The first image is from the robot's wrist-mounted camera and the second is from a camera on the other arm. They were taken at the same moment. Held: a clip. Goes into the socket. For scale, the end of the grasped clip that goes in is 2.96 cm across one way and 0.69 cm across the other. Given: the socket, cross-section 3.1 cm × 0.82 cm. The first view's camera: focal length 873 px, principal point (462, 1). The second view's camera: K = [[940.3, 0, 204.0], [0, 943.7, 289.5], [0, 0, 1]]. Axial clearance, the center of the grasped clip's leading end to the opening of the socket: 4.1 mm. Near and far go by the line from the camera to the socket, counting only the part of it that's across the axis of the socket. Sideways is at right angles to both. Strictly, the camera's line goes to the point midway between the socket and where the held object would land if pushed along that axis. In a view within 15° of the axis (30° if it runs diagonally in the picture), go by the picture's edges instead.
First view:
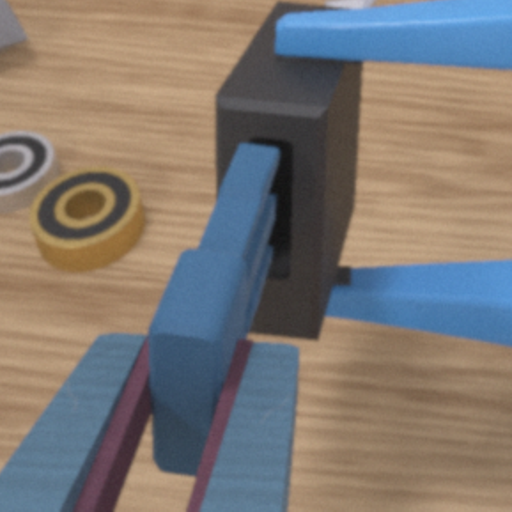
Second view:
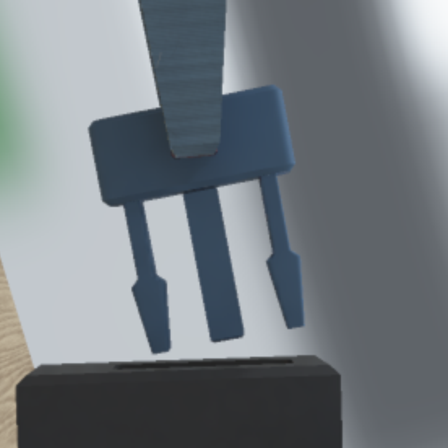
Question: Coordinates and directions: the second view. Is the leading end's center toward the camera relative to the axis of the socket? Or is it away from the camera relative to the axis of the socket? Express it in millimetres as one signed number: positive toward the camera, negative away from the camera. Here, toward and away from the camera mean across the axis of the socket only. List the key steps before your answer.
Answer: The second view: leading end at (228, 338), socket at (203, 363)
The first view: leading end at (256, 202), socket at (269, 210)
Let g be the gap along the axis, d the offset away from the second view's camera, and s the offset to the right in the second view
s ≈ 4.4 mm
In the second view it looks 4.3 mm out along the axis: 0.99 g + 0.1 d = 4.3
In the first view it looks -2.8 mm across the axis (right is positive): -0.96 d - 0.27 s = -2.8
Solving: g = 4.2 mm, d = 1.7 mm
=> -1.7
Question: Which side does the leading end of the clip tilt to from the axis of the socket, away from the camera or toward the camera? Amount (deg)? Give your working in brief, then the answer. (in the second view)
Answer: If it were straight, the clip would be seen about 85° from end-on
It's seen about 84° from end-on
Its tail end leans 85 - 84 = 1° toward the camera, so its leading end points away from the camera
=> 1° away
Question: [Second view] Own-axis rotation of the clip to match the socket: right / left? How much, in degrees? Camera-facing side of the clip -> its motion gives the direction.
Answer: 4° right
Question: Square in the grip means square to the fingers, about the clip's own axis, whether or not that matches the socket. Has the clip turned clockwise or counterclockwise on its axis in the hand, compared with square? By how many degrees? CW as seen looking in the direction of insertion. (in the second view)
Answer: 4° clockwise
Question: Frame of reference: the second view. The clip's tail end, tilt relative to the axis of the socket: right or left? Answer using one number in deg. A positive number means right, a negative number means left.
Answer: -9
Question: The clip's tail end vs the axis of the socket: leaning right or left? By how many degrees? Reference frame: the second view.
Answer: 9° left
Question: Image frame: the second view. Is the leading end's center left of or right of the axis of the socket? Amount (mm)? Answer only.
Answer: 4.4 mm right
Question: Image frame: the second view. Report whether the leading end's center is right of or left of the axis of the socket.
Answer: Right
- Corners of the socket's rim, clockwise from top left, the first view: (248, 135), (293, 140), (290, 280), (247, 276)
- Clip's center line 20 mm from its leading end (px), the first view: (225, 291)
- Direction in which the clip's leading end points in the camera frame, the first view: [0.04, -0.51, 0.86]
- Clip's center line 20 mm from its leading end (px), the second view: (206, 225)
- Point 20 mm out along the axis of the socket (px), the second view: (200, 247)
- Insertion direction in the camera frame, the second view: [0.03, 1.00, 0.03]
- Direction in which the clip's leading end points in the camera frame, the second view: [0.19, 0.98, 0.04]
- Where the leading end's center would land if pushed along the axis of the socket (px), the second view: (229, 362)
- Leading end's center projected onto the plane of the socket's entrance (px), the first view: (262, 189)
